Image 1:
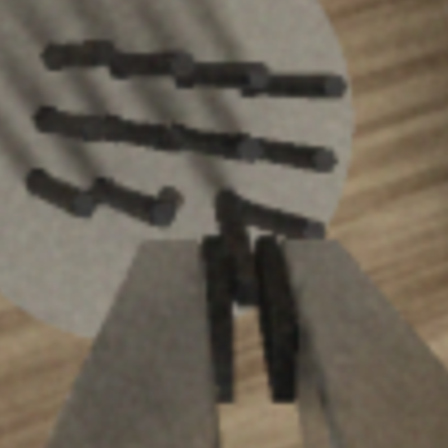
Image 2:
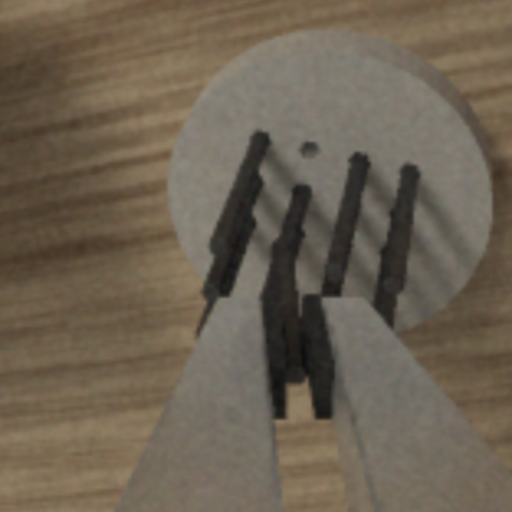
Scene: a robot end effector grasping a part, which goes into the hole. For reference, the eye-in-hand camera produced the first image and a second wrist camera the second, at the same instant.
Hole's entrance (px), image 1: [169, 199]
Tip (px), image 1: [226, 200]
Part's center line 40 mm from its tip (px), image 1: [245, 286]
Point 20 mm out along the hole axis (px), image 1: [202, 211]
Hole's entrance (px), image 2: [310, 151]
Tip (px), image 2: [281, 245]
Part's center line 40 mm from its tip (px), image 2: [294, 365]
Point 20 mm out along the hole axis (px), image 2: [294, 203]
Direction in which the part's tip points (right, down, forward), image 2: [0.02, -0.44, 0.90]
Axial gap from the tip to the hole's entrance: 3.04 cm
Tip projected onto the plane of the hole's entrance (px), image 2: [306, 161]
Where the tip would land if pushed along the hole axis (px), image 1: [173, 183]

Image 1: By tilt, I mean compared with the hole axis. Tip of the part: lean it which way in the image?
Left

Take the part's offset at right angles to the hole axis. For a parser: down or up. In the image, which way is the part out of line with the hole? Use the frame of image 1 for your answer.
up

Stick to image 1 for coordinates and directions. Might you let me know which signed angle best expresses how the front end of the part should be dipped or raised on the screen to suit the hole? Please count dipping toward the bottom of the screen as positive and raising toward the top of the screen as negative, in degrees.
+7.5°

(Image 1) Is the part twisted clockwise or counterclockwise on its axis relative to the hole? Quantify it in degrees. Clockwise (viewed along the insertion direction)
Can't tell exactly from this view: somewhere between 3.0 degrees clockwise and 38.0 degrees counterclockwise. A closer look or another angle would help.
